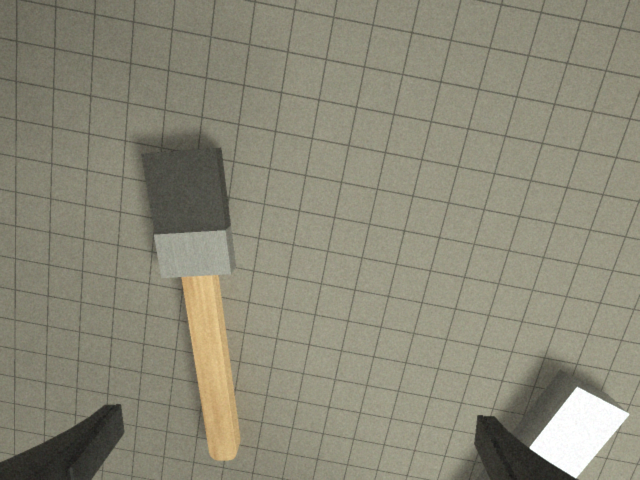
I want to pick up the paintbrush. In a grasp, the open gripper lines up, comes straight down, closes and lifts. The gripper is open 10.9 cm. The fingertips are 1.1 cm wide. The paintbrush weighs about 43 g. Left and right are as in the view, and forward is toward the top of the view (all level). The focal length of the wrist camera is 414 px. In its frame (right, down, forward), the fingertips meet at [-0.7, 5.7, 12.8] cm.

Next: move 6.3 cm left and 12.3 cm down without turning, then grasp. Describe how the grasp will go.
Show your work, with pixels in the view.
Open fingertips: [120, 282] and [300, 286]
Their height above the table: 0.5 cm
Way in: clear.
The fingers overlap it by 0.7 cm from their tips.
Width at the pads: 1.7 cm
Once gripped, the pads press on it head-on.
Weight: about 43 g
Center of mass: [201, 286], 0.2 cm horizontally from the middle of where it's gripped
The pads can hold that.
Answer: It's held firmly, and lifts cleanly.

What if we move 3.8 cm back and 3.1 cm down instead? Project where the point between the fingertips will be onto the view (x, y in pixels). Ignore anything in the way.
[305, 453]
